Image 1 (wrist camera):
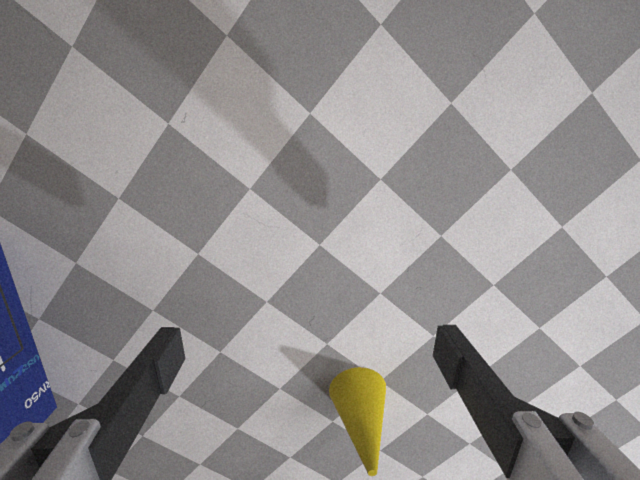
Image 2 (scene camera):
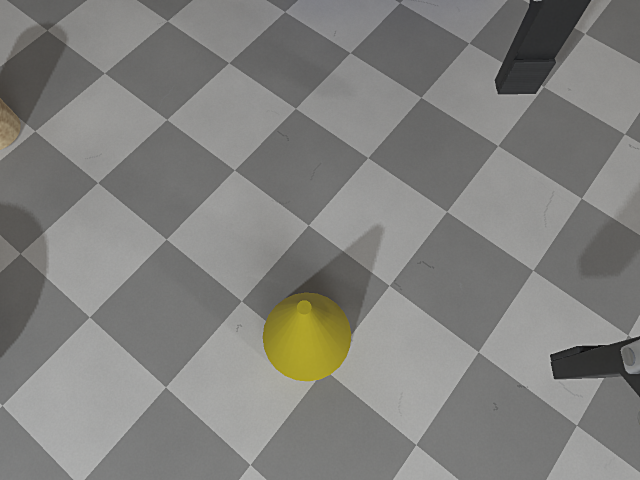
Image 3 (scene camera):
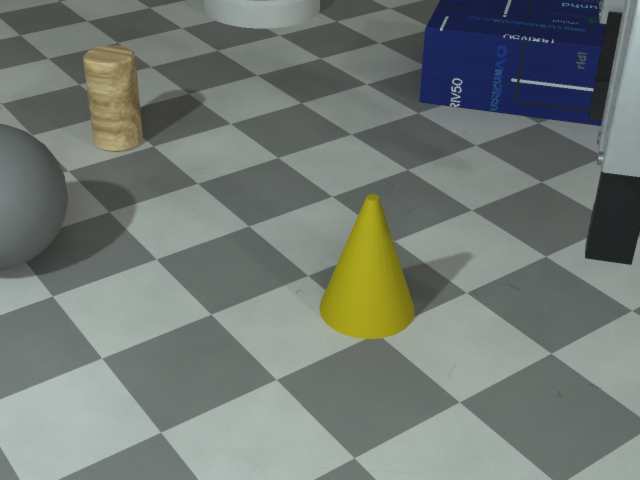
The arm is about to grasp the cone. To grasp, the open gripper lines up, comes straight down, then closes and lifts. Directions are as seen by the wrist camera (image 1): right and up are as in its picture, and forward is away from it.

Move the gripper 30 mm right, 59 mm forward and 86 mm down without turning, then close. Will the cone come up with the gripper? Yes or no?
Yes

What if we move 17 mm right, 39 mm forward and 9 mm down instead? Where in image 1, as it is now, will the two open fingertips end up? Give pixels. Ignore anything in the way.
[244, 335] and [438, 334]

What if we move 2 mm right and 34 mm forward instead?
[215, 321] and [415, 320]

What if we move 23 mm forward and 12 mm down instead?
[203, 351] and [417, 349]

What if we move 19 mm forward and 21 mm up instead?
[200, 288] and [420, 286]

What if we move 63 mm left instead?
[37, 343] and [292, 340]

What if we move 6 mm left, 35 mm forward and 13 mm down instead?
[202, 343] and [400, 341]
